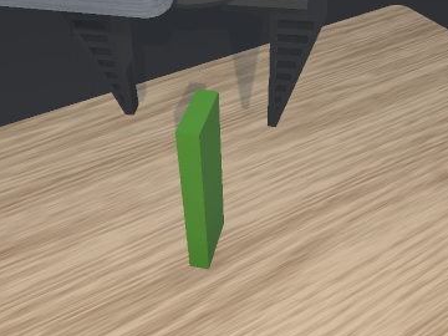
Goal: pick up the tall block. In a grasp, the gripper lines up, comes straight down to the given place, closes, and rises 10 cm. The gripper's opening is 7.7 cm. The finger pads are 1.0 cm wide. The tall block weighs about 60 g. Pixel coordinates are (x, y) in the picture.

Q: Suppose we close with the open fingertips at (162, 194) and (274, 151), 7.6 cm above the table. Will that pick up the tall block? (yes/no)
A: yes
